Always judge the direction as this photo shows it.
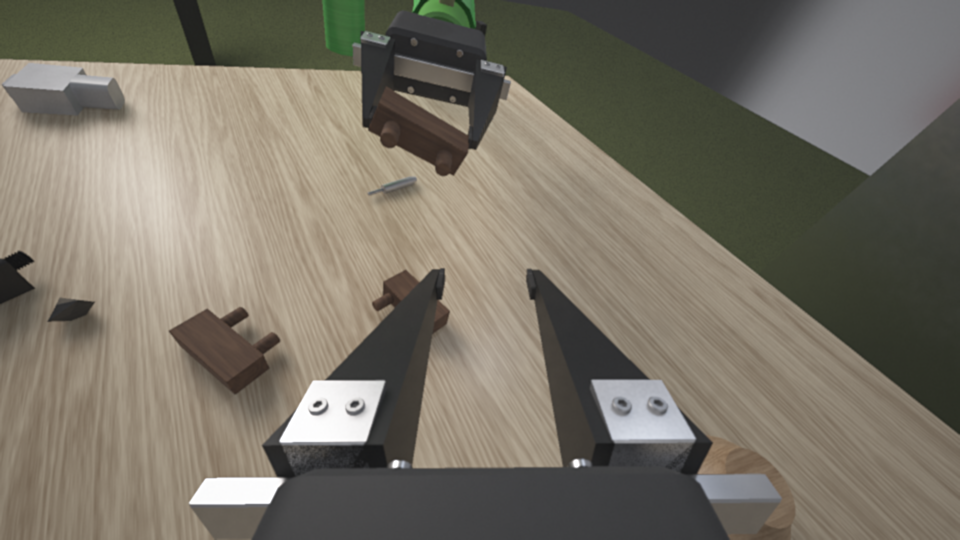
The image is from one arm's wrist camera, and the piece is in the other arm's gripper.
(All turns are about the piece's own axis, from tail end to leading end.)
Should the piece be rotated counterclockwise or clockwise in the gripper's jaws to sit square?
counterclockwise
